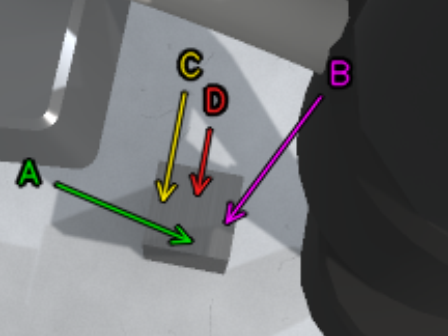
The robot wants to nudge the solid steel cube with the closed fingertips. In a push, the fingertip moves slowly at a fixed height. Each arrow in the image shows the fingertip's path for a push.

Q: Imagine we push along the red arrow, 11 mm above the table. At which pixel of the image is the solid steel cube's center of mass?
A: [192, 219]

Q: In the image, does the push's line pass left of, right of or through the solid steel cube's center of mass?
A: Through it

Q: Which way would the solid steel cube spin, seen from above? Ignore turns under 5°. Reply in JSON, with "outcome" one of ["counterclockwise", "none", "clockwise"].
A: {"outcome": "none"}
